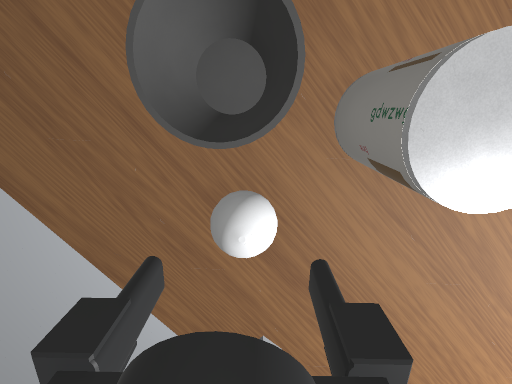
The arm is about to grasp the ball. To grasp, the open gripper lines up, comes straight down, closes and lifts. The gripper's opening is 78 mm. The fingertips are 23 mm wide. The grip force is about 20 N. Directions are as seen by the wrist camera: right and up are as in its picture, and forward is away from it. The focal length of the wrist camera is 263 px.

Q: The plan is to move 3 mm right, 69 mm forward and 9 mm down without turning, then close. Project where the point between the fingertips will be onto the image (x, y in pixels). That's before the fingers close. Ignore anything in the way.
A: [246, 259]

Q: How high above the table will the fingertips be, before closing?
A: 35 mm

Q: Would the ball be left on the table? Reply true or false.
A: true
